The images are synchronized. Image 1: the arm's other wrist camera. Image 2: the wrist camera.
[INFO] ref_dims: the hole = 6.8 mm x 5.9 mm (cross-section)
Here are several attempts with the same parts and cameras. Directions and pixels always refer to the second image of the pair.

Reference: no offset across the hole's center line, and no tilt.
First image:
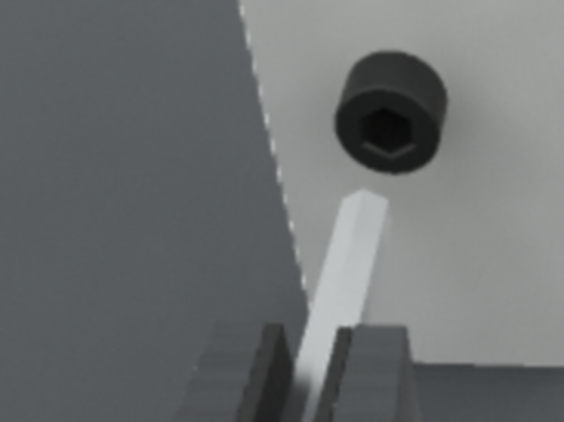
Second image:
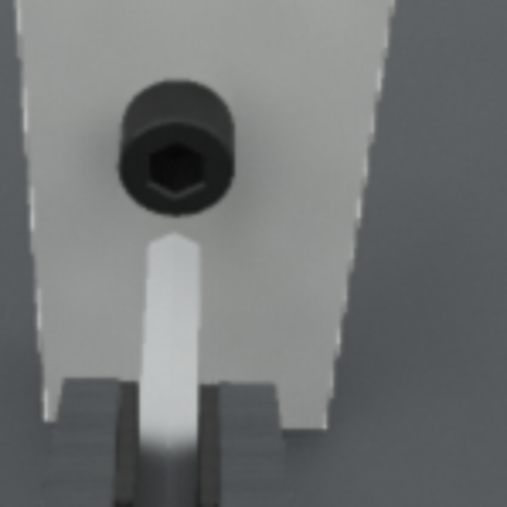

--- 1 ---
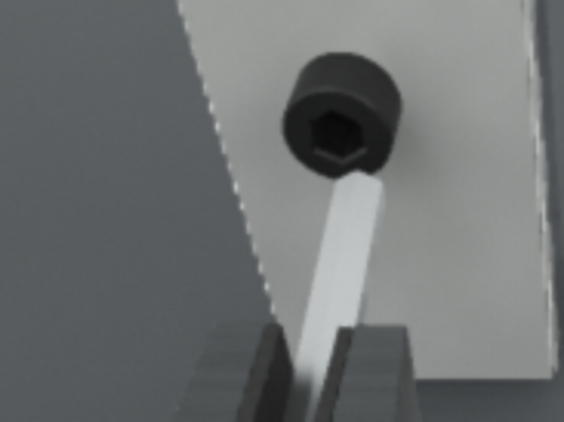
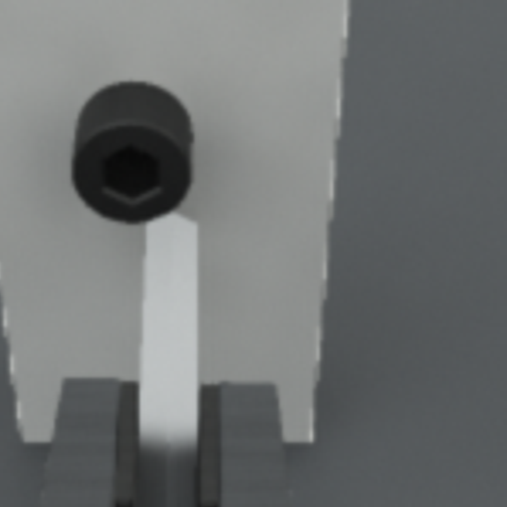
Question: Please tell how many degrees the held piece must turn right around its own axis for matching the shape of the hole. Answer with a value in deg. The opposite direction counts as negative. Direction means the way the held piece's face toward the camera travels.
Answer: -3
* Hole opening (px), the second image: (131, 175)
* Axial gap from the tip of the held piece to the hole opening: 9.8 mm

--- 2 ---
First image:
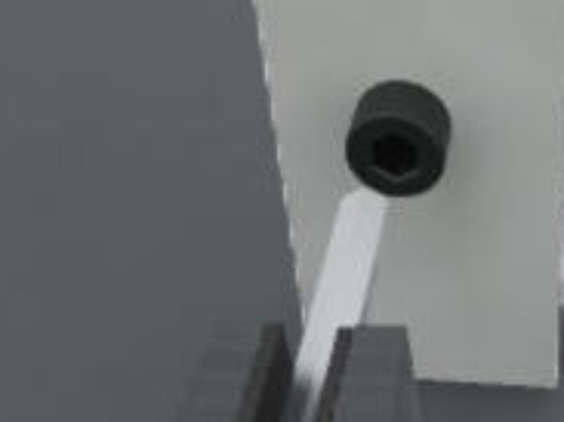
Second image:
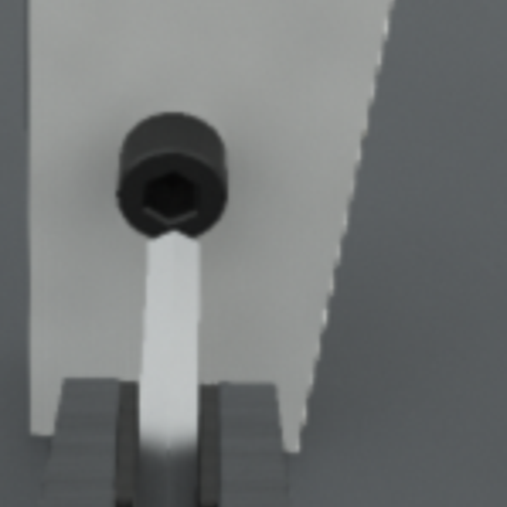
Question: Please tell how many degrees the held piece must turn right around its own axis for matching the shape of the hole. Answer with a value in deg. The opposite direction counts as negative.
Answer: 3
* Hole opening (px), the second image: (171, 198)
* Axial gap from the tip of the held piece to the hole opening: 19.2 mm

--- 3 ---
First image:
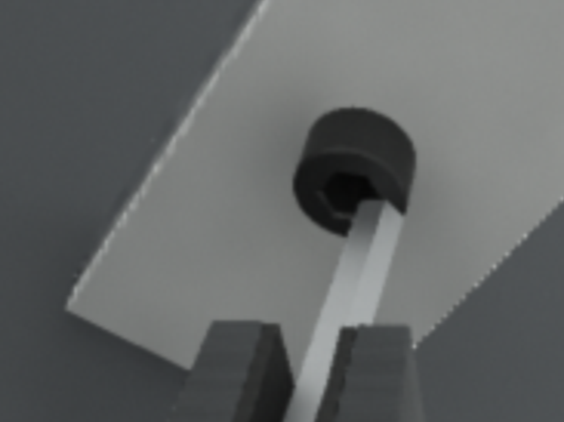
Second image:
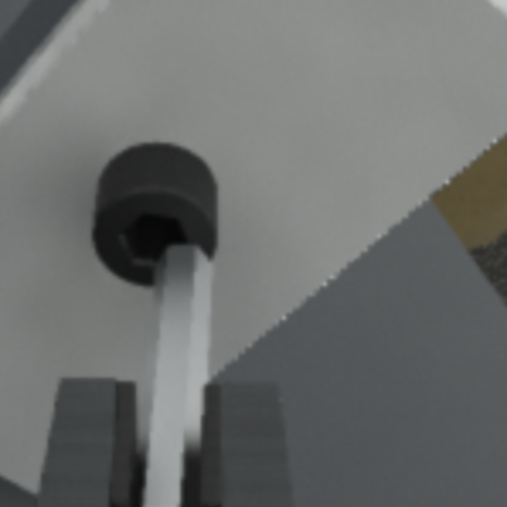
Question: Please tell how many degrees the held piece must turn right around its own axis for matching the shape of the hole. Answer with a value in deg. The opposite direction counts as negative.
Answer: 15
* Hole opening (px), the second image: (155, 241)
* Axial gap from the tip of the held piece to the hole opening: 0.5 mm
